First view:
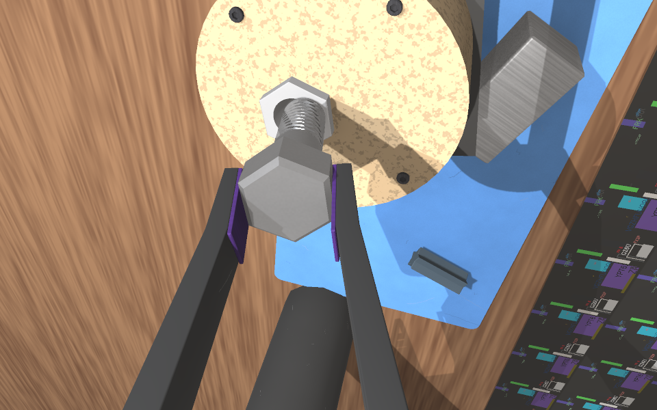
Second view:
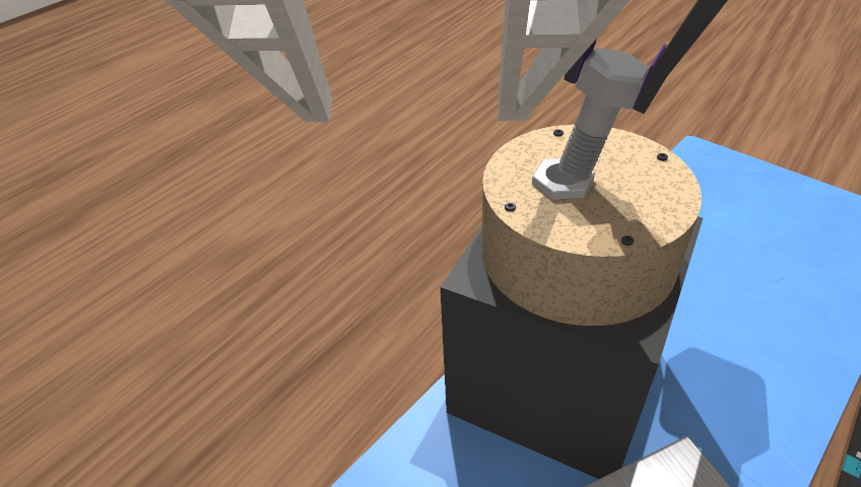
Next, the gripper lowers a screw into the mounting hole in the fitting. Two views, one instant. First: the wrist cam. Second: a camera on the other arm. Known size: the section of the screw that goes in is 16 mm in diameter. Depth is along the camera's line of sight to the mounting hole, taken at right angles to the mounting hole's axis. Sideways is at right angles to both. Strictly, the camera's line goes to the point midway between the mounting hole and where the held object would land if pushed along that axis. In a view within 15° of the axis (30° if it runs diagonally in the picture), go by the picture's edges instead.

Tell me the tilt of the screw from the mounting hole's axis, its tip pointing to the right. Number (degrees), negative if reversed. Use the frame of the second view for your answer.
-12
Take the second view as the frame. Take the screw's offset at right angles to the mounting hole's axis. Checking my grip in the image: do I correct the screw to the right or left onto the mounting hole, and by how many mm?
Left, 4.5 mm
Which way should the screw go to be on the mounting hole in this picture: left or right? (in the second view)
left
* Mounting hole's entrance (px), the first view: (295, 119)
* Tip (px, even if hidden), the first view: (304, 117)
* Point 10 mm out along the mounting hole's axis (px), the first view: (287, 133)
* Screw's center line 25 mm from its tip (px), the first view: (297, 150)
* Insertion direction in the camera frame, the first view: [0.23, -0.64, 0.73]
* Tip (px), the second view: (574, 171)
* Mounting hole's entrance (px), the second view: (563, 173)
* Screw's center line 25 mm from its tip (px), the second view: (592, 126)
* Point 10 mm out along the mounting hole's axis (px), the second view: (566, 156)
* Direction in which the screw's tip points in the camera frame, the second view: [-0.17, 0.71, 0.69]
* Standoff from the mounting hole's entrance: 1.7 mm
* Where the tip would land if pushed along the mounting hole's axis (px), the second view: (573, 174)
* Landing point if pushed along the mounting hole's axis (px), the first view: (305, 115)
